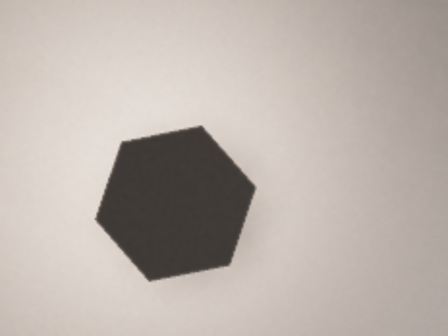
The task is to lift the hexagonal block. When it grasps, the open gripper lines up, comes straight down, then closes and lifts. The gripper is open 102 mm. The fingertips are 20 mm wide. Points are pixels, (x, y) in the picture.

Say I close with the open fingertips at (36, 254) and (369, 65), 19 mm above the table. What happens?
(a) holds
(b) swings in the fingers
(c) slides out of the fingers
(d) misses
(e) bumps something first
a
